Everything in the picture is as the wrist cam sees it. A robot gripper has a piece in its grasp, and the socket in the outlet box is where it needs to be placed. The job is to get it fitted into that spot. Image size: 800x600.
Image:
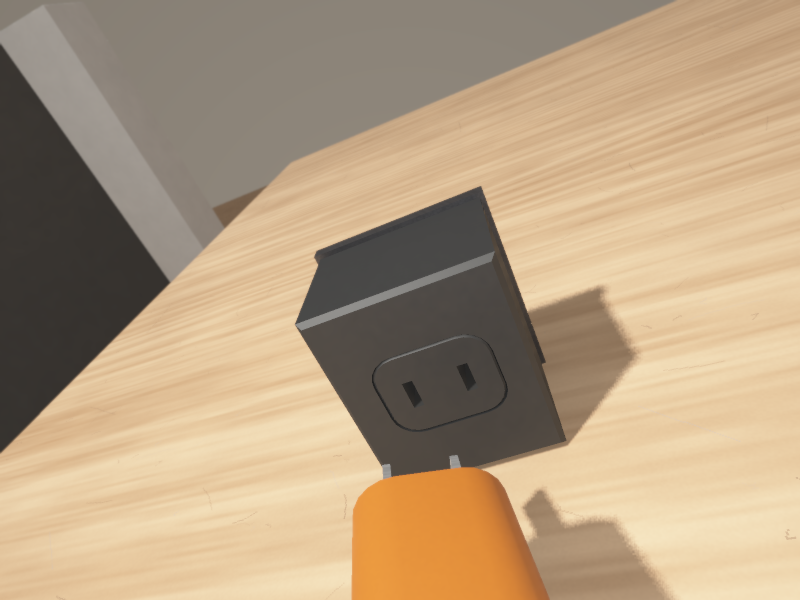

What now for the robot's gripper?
Swing the piece's rear end 7° left and 11° away from the camera, pivoting on its tip. Roll it 18° counterclockwise, as seen from its rear end. Shift the piece 4.2 mm right and 4.4 mm towards the camera. Then guide it straight in.
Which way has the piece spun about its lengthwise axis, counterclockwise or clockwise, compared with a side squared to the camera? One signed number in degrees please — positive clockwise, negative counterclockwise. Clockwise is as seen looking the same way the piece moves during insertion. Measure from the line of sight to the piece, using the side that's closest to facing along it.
4
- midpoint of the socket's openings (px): (440, 386)
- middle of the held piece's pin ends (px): (421, 472)
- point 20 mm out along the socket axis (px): (442, 453)
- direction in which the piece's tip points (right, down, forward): [-0.09, -0.30, 0.95]
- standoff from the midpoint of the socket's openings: 20.6 mm
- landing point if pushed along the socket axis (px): (421, 402)
